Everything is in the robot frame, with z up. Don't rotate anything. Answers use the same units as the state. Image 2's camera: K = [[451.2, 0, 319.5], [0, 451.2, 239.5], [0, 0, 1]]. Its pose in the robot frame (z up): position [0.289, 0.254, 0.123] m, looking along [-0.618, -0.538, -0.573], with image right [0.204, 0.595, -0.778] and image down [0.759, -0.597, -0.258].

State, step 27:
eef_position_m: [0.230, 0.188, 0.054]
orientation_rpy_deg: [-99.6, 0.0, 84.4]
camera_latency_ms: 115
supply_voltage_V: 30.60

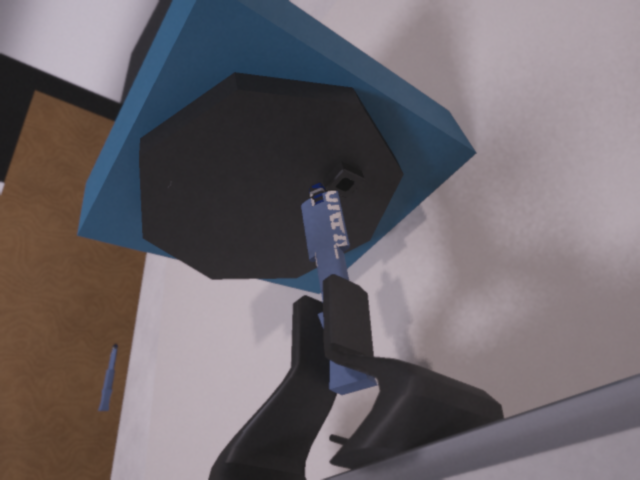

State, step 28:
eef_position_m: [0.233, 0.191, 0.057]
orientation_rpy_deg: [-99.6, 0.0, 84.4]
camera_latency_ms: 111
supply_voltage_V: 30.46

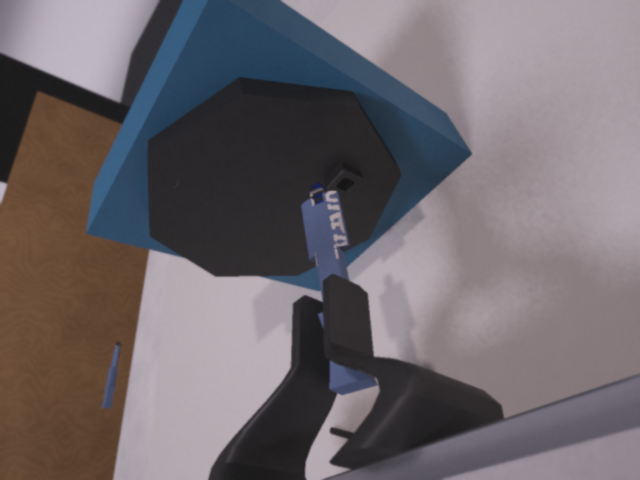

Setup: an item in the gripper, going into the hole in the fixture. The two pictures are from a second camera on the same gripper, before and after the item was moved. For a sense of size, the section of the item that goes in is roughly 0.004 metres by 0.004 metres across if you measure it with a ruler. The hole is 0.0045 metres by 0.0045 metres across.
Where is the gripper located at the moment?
[0.233, 0.191, 0.057]
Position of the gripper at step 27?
[0.230, 0.188, 0.054]
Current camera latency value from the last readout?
111 ms
